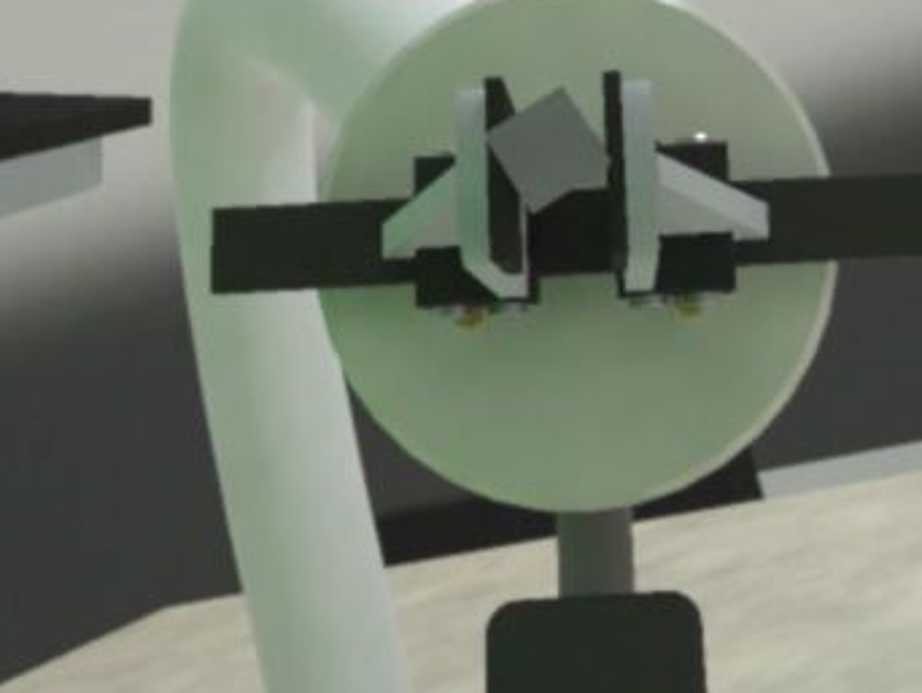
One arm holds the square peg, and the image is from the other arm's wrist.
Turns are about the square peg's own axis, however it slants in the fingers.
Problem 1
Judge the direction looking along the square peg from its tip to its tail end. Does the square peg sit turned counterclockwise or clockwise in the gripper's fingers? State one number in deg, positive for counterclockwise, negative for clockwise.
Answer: 29

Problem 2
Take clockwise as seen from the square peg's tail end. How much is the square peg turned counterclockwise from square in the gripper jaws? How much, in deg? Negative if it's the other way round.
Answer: -29

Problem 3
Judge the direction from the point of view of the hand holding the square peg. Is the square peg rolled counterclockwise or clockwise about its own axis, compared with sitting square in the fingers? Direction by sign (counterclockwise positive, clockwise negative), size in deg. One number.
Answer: -29

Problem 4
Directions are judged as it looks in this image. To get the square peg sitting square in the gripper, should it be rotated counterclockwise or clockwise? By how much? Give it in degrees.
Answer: 29° clockwise
